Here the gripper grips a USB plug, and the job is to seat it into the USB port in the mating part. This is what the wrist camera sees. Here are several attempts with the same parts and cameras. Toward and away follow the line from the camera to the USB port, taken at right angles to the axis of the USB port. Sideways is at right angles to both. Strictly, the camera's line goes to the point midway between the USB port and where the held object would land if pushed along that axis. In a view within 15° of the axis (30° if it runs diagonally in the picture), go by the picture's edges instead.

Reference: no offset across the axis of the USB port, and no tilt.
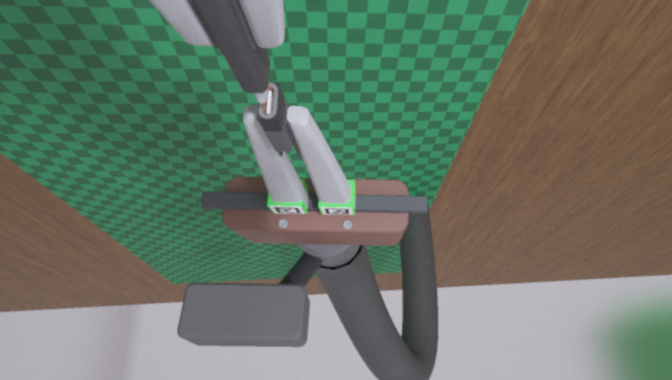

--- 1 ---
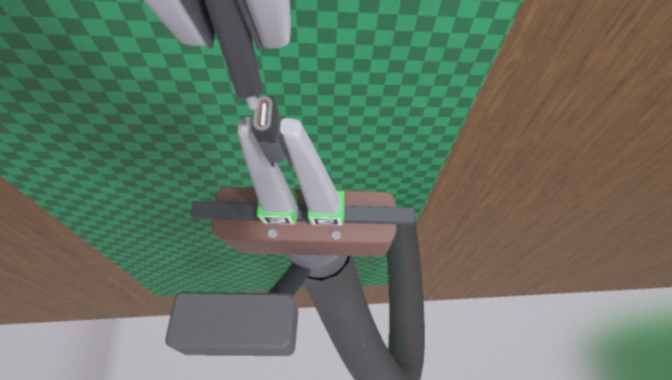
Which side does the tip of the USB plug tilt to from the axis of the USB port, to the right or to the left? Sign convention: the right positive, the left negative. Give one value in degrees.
-5

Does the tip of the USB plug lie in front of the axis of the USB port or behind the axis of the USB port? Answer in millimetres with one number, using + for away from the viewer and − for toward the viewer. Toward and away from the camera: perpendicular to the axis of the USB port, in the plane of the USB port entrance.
-0.9

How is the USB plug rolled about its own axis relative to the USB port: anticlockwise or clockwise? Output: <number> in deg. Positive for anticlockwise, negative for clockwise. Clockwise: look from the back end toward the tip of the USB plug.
20

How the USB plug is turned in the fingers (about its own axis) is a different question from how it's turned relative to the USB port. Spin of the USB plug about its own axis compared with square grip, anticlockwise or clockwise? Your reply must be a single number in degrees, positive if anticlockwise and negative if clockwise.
21

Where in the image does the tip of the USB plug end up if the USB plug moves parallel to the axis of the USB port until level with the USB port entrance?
[259, 117]

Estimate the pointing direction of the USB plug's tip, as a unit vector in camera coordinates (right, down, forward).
[-0.12, 0.31, 0.94]

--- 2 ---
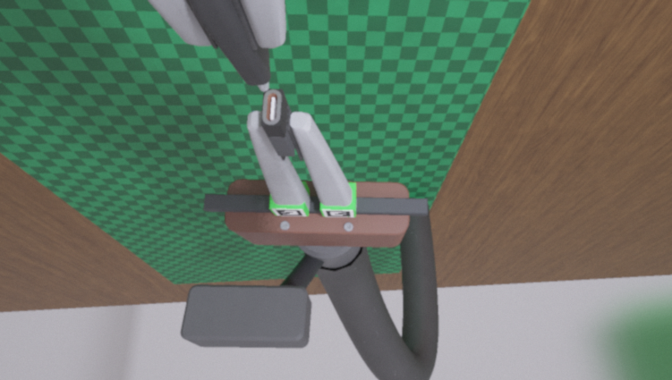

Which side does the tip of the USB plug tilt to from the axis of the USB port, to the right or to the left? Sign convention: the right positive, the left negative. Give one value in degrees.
4

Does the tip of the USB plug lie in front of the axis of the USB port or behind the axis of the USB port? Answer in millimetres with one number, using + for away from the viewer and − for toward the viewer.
4.0

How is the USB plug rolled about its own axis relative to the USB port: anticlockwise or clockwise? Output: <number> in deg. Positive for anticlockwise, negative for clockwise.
6

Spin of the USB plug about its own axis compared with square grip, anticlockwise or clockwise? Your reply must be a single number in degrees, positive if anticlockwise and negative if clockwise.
6

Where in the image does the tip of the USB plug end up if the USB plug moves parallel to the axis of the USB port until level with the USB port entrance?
[271, 93]

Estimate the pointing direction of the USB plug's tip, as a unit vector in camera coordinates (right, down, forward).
[-0.03, 0.07, 1.00]

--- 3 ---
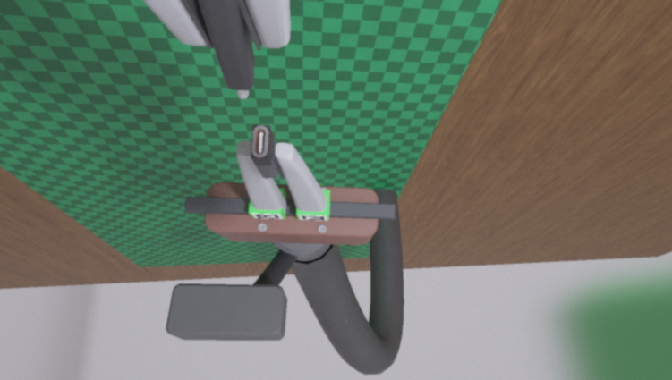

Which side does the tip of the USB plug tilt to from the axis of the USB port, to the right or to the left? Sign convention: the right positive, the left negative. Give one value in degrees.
-4

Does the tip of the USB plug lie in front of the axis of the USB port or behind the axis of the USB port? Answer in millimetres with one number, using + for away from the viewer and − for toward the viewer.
5.2

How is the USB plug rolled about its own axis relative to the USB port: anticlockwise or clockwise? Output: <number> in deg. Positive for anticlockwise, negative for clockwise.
2

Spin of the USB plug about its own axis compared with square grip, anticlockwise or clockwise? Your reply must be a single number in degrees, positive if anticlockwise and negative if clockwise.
2

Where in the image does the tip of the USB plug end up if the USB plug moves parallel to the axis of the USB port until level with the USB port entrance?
[261, 124]

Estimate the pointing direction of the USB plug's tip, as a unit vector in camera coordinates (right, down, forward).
[-0.19, 0.17, 0.97]

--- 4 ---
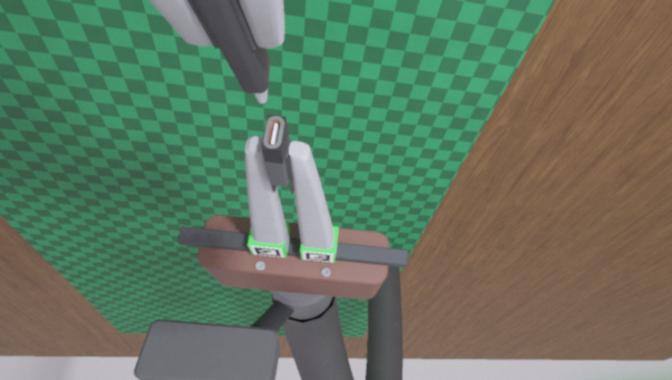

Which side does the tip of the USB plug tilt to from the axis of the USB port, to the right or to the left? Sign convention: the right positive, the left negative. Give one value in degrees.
7

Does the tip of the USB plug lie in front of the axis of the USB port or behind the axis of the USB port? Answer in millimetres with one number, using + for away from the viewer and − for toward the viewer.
5.6

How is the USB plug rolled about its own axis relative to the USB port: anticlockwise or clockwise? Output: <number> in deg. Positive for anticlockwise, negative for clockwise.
4

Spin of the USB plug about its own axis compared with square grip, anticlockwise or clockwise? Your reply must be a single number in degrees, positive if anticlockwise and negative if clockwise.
0

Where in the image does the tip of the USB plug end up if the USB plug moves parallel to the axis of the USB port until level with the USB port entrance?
[268, 115]

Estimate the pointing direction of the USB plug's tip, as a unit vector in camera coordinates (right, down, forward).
[-0.03, 0.22, 0.97]

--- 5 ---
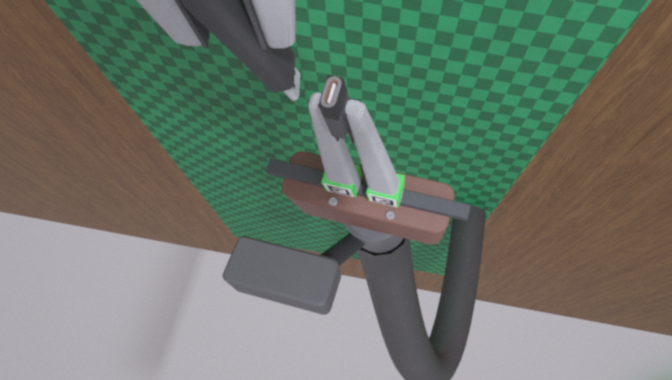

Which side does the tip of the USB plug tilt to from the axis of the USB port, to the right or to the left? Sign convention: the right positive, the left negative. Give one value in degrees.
10

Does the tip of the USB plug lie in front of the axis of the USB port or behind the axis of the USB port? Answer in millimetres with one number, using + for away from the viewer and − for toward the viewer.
-7.3

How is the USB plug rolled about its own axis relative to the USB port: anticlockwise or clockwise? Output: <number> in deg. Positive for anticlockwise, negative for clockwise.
14

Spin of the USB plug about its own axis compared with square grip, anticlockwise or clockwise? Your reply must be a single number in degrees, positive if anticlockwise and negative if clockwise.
0

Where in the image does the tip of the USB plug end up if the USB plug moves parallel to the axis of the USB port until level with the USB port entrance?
[314, 122]

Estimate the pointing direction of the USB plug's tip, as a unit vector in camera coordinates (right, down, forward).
[0.25, 0.19, 0.95]

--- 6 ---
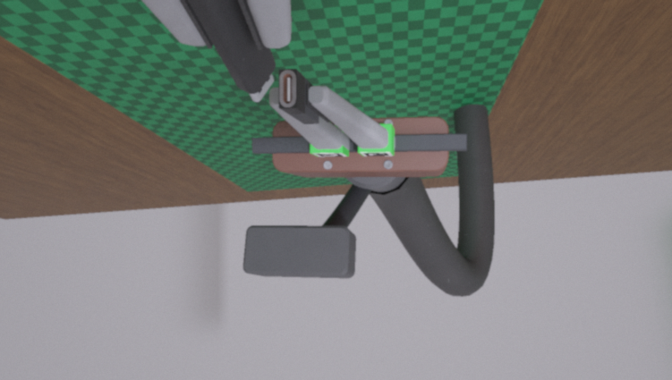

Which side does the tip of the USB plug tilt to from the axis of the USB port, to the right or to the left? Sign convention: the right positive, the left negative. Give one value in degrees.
-9

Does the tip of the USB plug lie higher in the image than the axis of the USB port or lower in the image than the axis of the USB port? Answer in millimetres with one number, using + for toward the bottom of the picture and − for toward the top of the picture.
3.3

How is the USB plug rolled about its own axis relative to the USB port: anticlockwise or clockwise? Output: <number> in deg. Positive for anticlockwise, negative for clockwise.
-28

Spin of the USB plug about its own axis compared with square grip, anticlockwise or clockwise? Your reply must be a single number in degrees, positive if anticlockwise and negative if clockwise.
-28

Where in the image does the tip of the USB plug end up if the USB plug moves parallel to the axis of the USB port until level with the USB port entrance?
[279, 100]

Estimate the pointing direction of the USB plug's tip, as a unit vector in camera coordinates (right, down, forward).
[-0.03, 0.22, 0.97]
